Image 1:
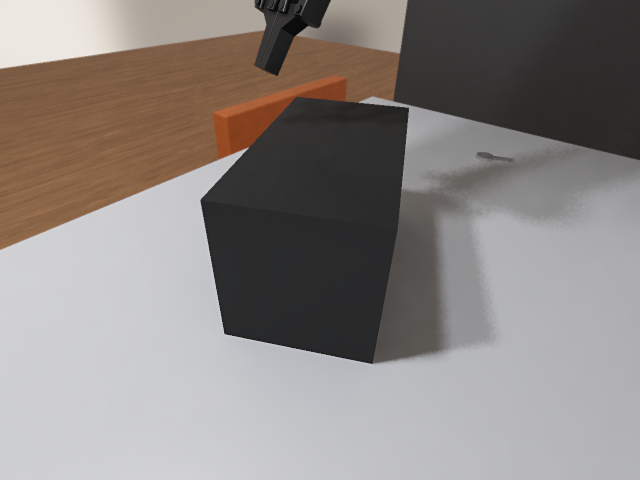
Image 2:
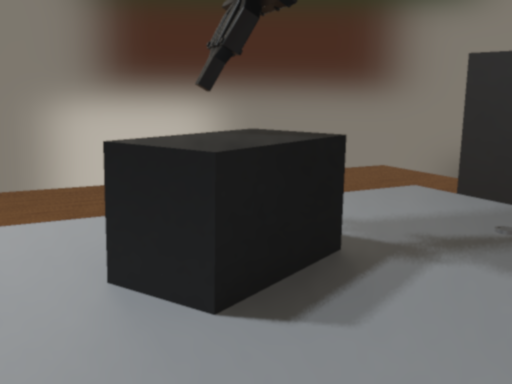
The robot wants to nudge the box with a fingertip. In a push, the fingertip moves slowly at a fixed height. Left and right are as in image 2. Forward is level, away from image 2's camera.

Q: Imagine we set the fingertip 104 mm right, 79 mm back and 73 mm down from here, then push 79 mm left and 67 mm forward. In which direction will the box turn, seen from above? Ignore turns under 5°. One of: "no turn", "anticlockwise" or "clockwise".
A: anticlockwise

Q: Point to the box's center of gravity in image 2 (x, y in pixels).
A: (237, 202)
